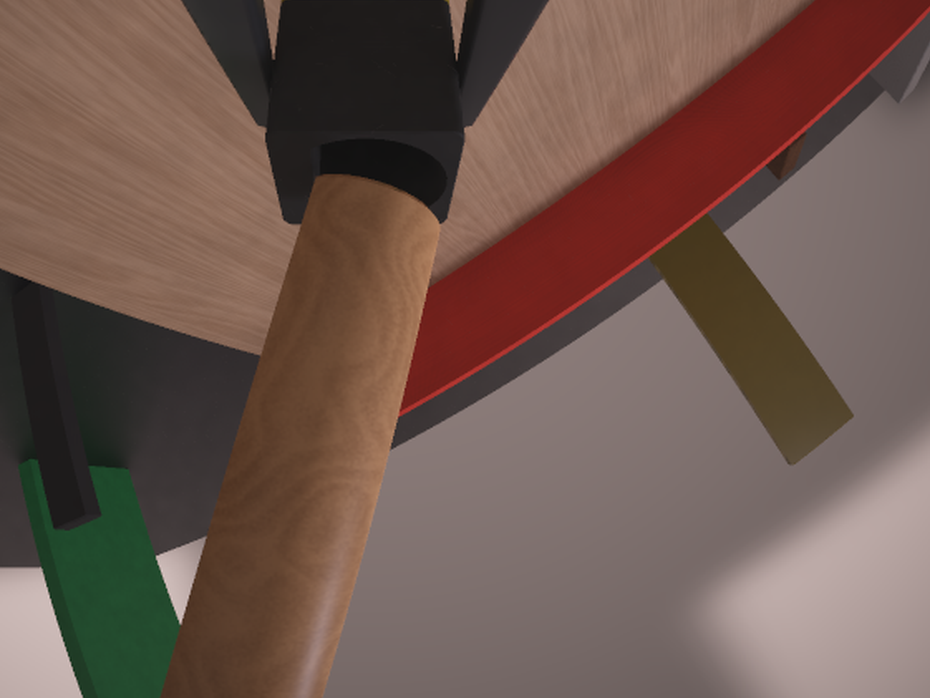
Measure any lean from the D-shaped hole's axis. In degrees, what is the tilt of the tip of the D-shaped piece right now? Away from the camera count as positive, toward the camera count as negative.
-5°

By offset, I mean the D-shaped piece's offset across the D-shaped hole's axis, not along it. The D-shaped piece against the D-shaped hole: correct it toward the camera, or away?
away

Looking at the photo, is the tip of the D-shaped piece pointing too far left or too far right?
It's pointing too far right.
